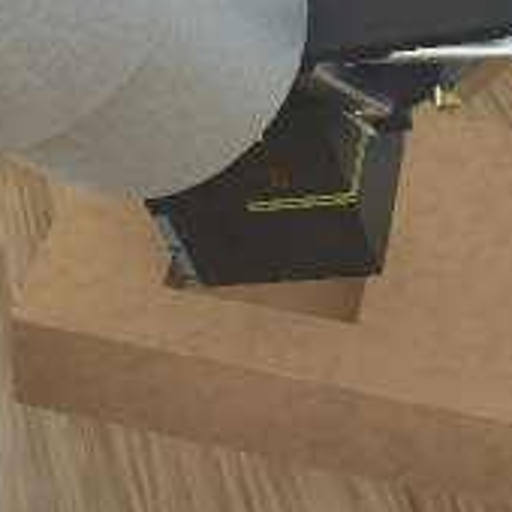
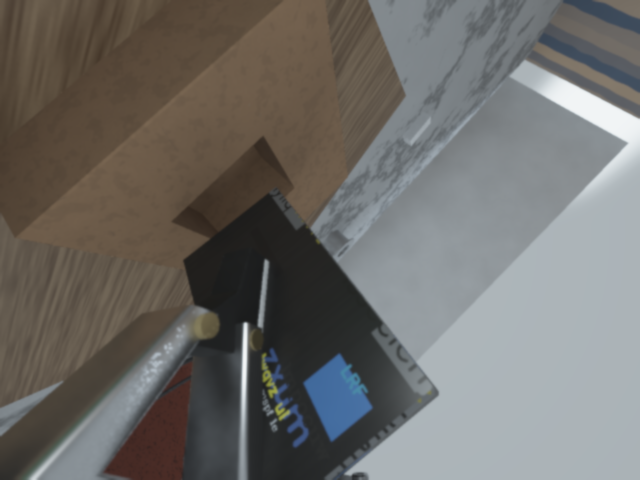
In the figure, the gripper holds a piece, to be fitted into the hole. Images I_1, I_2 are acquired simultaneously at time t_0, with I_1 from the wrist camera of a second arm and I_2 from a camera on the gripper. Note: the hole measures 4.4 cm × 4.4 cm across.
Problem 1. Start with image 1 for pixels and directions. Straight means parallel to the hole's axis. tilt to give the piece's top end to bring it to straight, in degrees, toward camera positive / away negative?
-6°
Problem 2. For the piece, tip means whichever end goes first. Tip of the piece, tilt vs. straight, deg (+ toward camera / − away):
-6°
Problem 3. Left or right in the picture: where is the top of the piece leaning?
Left
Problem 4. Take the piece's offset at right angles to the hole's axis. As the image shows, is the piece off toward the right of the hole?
Yes
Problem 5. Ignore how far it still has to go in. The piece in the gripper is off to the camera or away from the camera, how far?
To the camera, 9.7 mm.
